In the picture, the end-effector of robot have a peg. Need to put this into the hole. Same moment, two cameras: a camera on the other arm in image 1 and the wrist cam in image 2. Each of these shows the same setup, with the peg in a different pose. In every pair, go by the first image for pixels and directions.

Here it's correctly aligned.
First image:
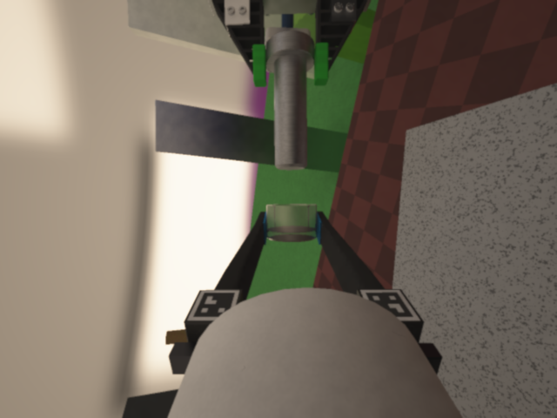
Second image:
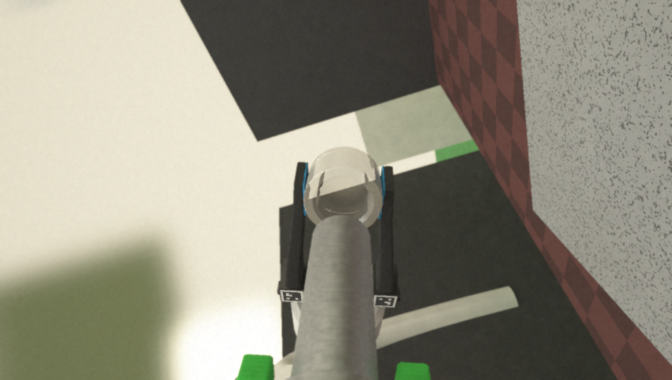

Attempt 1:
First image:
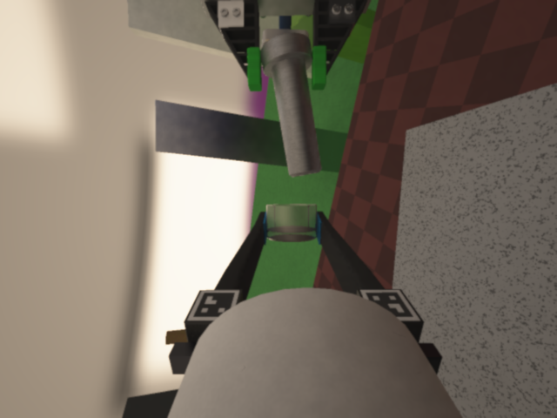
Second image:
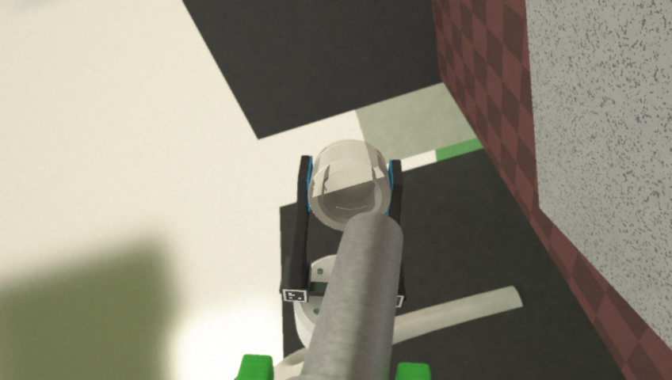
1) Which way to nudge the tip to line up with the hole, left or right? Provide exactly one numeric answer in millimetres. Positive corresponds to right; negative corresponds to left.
-11

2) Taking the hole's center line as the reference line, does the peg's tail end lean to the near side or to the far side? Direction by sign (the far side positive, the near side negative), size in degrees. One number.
-4
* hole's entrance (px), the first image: [291, 204]
